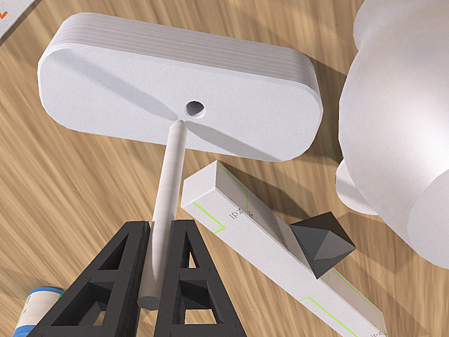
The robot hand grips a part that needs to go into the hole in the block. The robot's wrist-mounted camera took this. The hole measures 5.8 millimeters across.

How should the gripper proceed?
Move the part 4 mm right and 5 mm towards the camera. Then push it straight in.
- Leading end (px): (179, 123)
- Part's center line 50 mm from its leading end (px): (158, 253)
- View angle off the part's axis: 37 deg
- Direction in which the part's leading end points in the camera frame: [0.03, -0.67, 0.74]
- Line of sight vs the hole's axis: 35 deg
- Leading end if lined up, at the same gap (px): (194, 112)
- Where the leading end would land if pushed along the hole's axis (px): (180, 121)
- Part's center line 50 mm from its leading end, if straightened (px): (158, 253)
